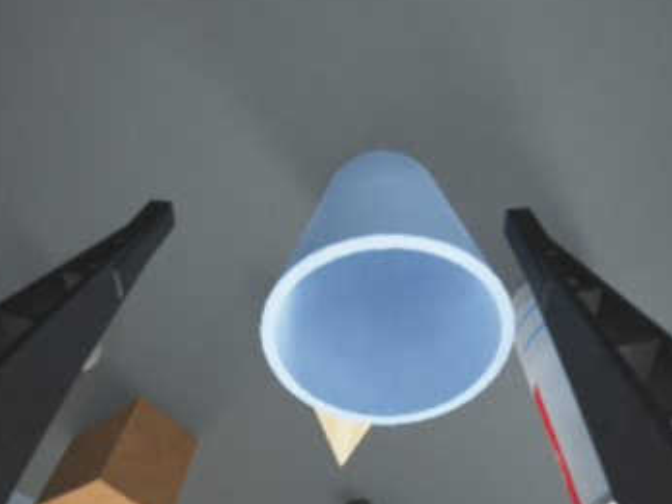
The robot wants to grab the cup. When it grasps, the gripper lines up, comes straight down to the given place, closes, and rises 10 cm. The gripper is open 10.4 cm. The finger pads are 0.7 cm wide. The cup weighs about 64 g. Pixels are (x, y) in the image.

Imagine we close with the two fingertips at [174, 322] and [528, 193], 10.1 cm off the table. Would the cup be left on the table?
Yes.
